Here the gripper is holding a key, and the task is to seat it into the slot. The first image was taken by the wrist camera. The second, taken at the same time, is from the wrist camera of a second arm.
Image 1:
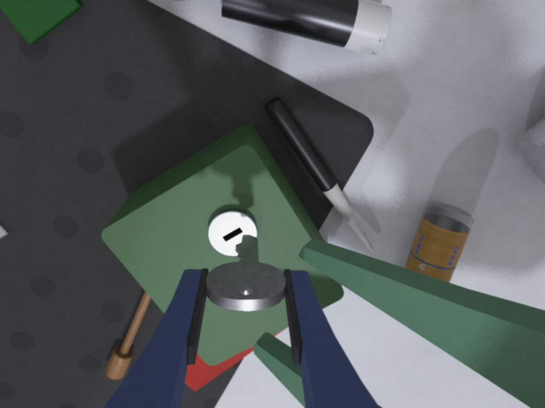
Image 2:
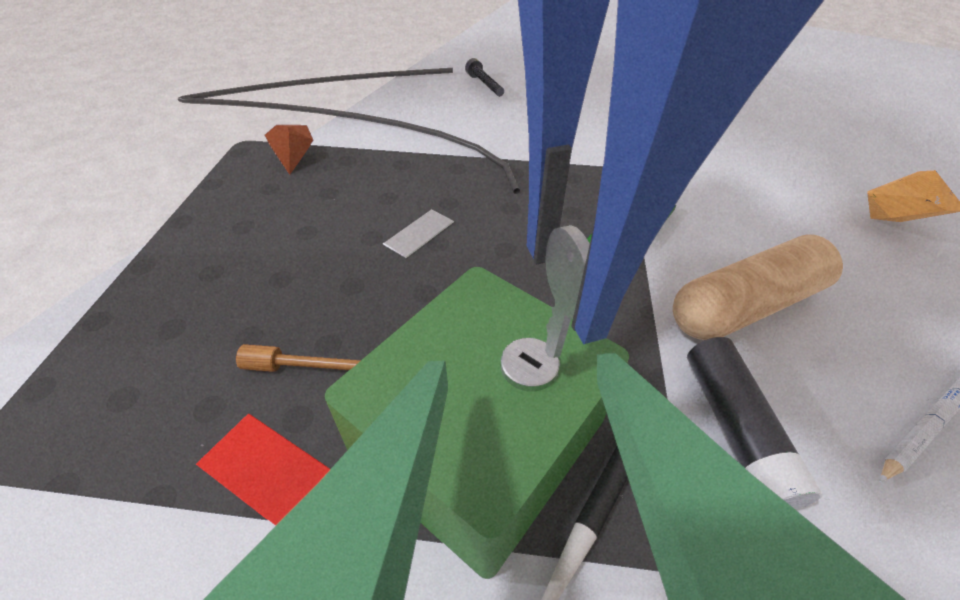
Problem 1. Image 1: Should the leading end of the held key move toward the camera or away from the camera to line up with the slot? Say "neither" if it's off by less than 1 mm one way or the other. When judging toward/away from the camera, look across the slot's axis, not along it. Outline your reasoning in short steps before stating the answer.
Image 1: tip at (246, 237), slot at (232, 234)
Image 2: tip at (550, 352), slot at (530, 360)
Let g be the gap along the axis, d the offset away from image 1's camera, and s the offset to the right in image 1
s ≈ 5.6 mm
In image 1 it looks 0.7 mm out along the axis: 0.42 g + 0.91 d - 0.03 s = 0.7
In image 2 it looks 3.6 mm out along the axis: 0.58 g - 0.37 d - 0.73 s = 3.6
Solving: g = 10.7 mm, d = -4.0 mm
So: Away
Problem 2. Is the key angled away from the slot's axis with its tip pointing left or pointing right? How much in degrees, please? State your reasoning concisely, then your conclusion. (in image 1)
Tip at (246, 237)
30 mm back along its center line: (246, 273)
If it were straight, that would be at (245, 276)
The difference has a component of 0.5 px right
At about 3.06 px/mm, that's 0.5 / 3.06 = 0.2 mm
Its back end leans asin(0.2 / 30) = 0° that way
So: 0°
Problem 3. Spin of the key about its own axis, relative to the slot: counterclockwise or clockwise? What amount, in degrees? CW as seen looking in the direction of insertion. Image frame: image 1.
Clockwise, 33°
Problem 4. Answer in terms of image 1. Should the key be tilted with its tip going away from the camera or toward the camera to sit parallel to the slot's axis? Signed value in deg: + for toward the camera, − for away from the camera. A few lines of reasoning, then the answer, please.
Tip at (246, 237)
30 mm back along its center line: (246, 273)
If it were straight, that would be at (245, 276)
The difference has a component of 2.8 px toward the camera
At about 2.68 px/mm, that's 2.8 / 2.68 = 1.0 mm
Its back end leans asin(1.0 / 30) = 2° that way, so its tip points away from the camera
So: 2
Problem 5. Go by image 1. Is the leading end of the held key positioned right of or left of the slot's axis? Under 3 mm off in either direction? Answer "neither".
Right
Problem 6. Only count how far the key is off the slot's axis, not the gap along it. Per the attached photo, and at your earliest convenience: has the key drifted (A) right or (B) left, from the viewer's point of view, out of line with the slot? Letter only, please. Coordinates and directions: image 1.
A
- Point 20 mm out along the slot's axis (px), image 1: (230, 257)
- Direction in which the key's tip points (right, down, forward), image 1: [-0.05, -0.32, 0.94]
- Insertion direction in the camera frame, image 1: [-0.05, -0.36, 0.93]
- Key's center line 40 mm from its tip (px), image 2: (572, 264)
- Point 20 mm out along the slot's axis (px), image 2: (535, 324)
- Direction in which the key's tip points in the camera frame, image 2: [-0.05, 0.67, 0.74]
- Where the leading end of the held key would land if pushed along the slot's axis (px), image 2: (546, 370)
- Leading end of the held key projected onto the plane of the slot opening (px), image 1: (246, 226)
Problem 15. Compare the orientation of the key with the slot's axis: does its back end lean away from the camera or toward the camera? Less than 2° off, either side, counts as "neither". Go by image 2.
neither
